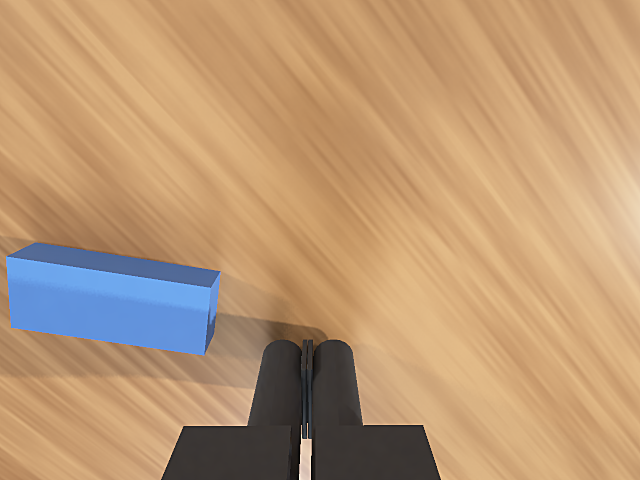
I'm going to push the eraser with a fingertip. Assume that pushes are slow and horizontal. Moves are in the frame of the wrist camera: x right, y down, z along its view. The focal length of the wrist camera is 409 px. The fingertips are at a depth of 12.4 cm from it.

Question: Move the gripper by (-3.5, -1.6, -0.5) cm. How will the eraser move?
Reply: It slides along with almost no turn.
